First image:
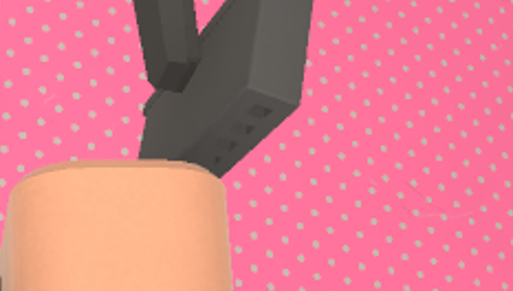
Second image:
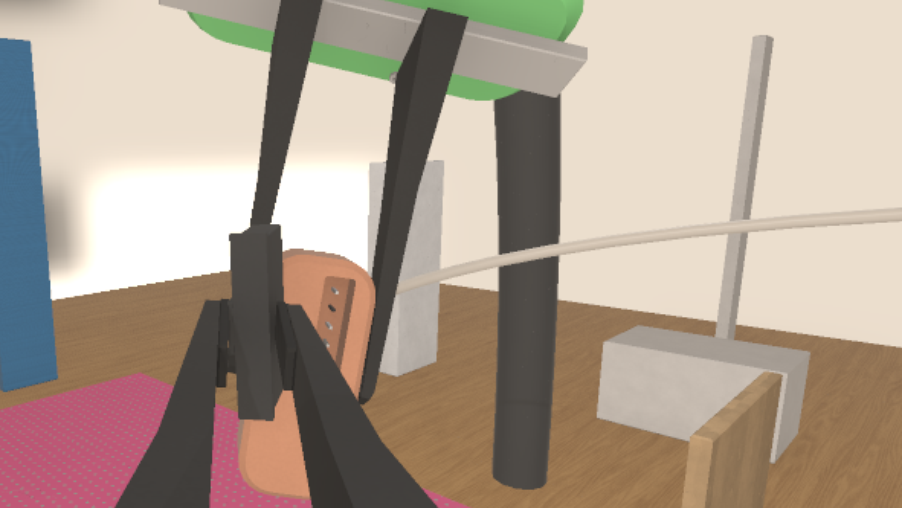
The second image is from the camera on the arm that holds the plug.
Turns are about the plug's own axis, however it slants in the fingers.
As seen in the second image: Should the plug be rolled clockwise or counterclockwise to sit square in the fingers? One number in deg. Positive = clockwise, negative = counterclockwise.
+6
